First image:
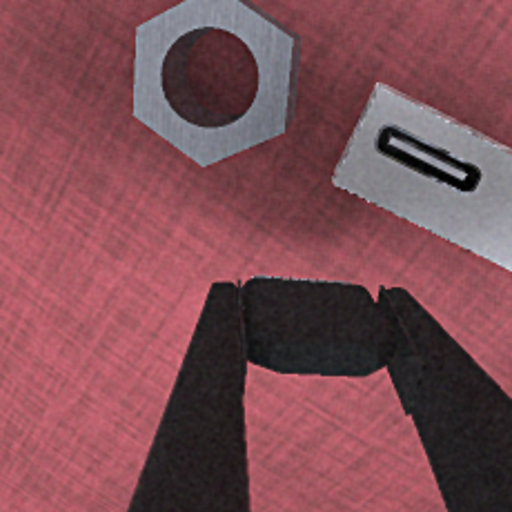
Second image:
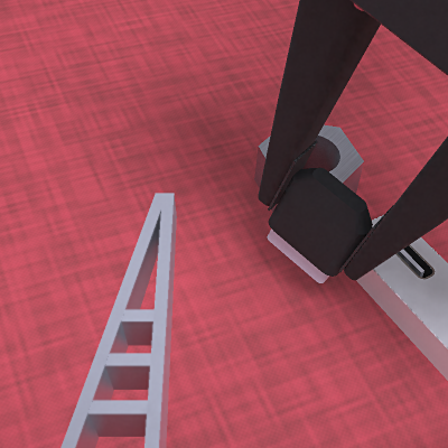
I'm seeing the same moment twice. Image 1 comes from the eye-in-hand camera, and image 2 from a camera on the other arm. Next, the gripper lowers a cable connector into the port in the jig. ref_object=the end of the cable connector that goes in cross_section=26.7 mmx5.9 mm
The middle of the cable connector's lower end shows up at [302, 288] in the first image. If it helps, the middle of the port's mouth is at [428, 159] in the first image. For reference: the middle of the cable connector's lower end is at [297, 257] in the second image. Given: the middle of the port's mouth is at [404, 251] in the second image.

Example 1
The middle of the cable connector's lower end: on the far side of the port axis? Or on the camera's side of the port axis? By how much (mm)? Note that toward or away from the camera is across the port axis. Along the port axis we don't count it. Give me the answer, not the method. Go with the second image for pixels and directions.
Camera's side, 23.7 mm
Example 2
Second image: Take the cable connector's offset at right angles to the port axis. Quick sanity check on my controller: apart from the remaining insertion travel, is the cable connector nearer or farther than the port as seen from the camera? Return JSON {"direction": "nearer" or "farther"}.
{"direction": "nearer"}
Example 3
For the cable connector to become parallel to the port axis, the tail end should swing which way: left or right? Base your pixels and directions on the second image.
Left
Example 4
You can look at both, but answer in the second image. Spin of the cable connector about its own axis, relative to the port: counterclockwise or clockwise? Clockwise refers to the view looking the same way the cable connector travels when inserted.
Counterclockwise
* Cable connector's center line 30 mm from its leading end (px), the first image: [318, 339]
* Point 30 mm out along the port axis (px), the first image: [445, 195]
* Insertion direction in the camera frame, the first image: [0.23, -0.27, 0.94]
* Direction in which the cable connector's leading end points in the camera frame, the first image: [0.01, -0.17, 0.99]
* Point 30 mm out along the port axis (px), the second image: [422, 198]
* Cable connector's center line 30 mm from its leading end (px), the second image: [329, 206]
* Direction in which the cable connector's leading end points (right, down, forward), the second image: [-0.31, 0.64, 0.71]
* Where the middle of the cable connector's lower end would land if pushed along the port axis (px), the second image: [294, 270]
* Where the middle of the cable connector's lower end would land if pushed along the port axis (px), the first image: [305, 275]
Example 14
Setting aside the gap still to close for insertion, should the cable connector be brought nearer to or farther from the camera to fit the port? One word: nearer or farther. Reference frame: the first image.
nearer
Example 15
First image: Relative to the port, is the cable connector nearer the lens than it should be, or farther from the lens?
Farther
